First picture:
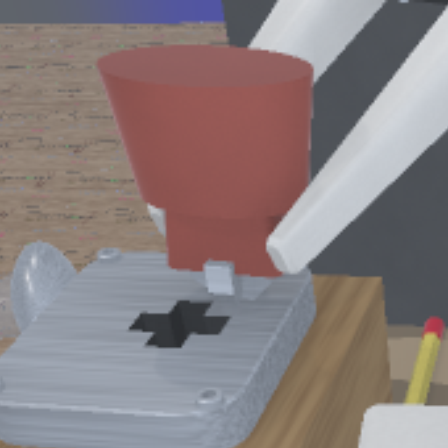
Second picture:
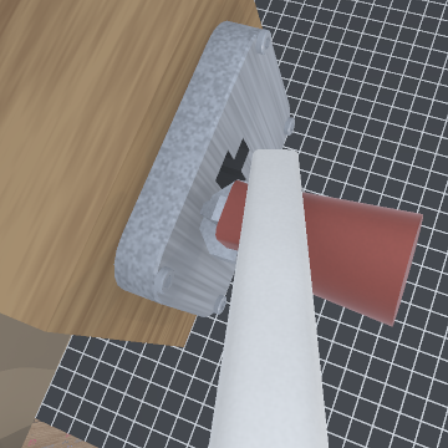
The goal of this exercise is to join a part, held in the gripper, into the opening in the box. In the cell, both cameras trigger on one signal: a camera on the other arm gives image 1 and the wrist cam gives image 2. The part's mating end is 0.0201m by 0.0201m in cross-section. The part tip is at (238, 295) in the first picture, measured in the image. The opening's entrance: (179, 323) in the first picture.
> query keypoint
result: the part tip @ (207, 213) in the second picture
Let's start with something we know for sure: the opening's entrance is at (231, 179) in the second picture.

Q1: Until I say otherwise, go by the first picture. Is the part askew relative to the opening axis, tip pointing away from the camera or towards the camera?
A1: away

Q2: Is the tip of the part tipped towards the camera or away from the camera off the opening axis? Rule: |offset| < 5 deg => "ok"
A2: ok

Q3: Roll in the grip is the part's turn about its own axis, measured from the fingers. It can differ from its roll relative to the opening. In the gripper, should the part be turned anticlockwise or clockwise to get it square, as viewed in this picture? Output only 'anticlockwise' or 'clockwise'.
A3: clockwise

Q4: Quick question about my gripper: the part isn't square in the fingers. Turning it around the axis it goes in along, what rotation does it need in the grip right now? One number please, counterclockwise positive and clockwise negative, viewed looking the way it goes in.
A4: -24°

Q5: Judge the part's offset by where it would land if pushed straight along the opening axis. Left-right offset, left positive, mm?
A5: -15.1 mm

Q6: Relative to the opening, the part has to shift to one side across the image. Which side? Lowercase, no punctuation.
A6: left

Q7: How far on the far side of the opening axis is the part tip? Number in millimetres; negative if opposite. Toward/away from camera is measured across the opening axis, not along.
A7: 7.6
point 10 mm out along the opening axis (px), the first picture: (170, 283)
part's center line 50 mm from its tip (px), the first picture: (205, 76)
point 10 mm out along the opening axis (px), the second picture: (264, 190)
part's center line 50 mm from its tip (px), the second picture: (397, 269)
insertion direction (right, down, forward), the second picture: [-0.93, -0.30, 0.22]
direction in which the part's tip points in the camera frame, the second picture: [-0.93, -0.26, 0.26]
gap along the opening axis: 1.1 mm
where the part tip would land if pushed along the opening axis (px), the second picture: (203, 212)
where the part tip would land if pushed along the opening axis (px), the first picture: (238, 299)

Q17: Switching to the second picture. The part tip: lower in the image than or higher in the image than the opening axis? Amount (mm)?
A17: lower, 10.6 mm

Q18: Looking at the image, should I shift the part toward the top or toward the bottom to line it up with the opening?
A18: Shift it toward the top of the image.

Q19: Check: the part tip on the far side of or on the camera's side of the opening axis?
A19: camera's side

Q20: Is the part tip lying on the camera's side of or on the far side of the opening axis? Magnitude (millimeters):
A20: camera's side, 13.1 mm
